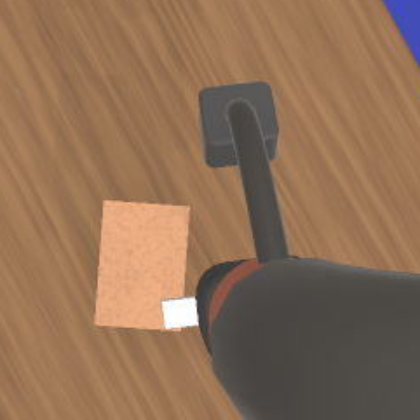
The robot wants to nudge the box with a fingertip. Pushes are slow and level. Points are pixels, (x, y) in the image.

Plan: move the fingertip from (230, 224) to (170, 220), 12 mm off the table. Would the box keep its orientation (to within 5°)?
No.
